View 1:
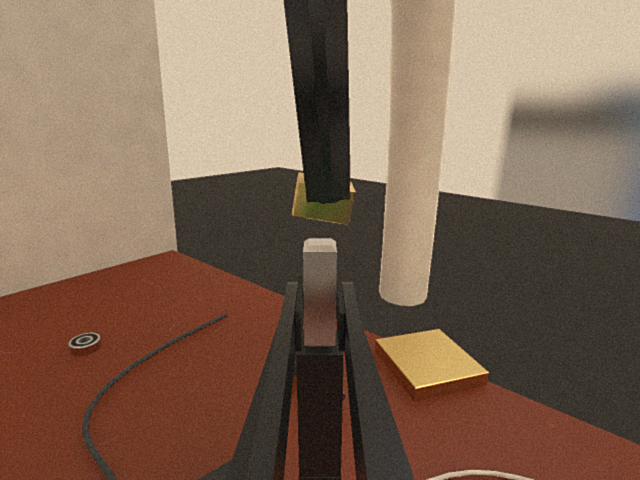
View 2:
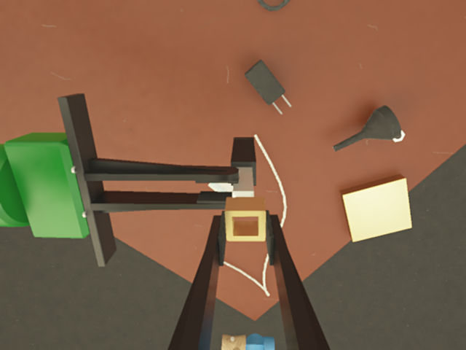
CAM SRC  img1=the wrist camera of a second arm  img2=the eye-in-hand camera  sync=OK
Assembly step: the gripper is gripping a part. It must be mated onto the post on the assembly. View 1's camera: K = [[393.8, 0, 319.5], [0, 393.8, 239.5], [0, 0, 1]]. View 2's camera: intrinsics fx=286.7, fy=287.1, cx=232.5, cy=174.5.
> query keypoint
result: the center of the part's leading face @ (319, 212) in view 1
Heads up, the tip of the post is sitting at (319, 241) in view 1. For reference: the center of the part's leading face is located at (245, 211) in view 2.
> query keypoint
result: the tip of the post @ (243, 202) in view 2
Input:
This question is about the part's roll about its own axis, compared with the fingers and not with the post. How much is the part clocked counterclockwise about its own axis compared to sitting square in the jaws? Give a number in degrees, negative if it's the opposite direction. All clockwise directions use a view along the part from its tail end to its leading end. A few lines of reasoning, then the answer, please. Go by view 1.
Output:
Across its leading end, its midline runs from (292, 208) to (346, 217)
Square in the fingers, that would run from (292, 208) to (346, 217)
So it's rolled about 0°
So: 0
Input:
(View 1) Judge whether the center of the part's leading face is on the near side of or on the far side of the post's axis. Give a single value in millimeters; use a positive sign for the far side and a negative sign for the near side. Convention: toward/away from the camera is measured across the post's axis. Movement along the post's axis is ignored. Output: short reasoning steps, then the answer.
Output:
View 1: leading end at (319, 212), post at (319, 241)
View 2: leading end at (245, 211), post at (243, 202)
Let g be the gap along the axis, d the offset away from view 1's camera, and s the offset to the right in view 1
s ≈ 0.0 mm
In view 1 it looks 11.6 mm out along the axis: 0.95 g + 0.32 d = 11.6
In view 2 it looks 1.6 mm across the axis (right is positive): 1.0 d + 0.01 s = 1.6
Solving: g = 11.7 mm, d = 1.6 mm
So: +1.6
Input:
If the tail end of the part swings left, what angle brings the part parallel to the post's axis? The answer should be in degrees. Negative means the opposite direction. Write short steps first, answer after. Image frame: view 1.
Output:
Leading end at (319, 212)
10 mm back along its center line: (324, 188)
If it were straight, that would be at (319, 188)
The difference has a component of 4.3 px right
At about 2.53 px/mm, that's 4.3 / 2.53 = 1.7 mm
Its tail end leans asin(1.7 / 10) = 10° that way, so its leading end points left
So: +10
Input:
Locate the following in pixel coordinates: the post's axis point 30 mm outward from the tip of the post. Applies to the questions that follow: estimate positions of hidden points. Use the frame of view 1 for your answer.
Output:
(319, 167)
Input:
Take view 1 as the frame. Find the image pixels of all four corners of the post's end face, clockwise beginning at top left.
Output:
(308, 238), (331, 238), (331, 245), (308, 245)
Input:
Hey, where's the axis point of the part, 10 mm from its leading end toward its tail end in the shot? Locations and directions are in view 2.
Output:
(245, 223)
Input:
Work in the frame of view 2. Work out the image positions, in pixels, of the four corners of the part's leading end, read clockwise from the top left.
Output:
(226, 196), (264, 196), (264, 225), (228, 225)
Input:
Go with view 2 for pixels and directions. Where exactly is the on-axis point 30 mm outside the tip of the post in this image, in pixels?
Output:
(242, 228)
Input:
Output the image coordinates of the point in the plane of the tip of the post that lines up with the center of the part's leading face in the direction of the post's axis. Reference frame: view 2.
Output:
(245, 202)
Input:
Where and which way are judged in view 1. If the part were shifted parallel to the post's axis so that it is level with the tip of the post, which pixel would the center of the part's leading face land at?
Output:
(319, 240)
